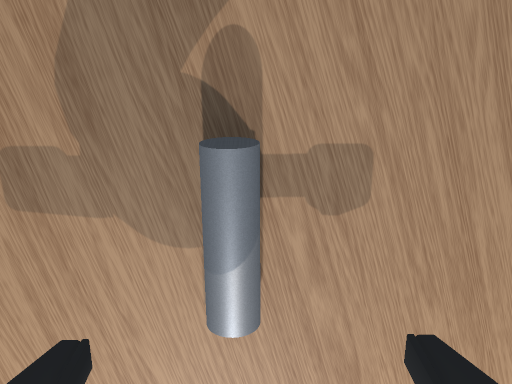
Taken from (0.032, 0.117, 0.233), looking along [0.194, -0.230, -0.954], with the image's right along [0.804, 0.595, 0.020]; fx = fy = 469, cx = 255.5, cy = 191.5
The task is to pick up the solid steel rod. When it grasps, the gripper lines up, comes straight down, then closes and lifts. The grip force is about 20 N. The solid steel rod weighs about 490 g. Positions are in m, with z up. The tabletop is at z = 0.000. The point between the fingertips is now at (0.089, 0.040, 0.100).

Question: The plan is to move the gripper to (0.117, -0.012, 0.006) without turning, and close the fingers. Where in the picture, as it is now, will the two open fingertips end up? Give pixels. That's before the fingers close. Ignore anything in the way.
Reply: (140, 334) and (325, 331)

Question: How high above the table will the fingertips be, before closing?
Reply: 0.006 m

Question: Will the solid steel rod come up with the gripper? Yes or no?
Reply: No

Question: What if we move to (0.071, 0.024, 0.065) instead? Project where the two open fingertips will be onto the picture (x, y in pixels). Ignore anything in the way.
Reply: (59, 302) and (318, 298)

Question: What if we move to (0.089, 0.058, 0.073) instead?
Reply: (137, 272) and (412, 268)

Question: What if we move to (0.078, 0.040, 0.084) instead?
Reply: (76, 308) and (366, 304)

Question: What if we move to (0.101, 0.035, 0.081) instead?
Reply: (128, 344) and (403, 340)
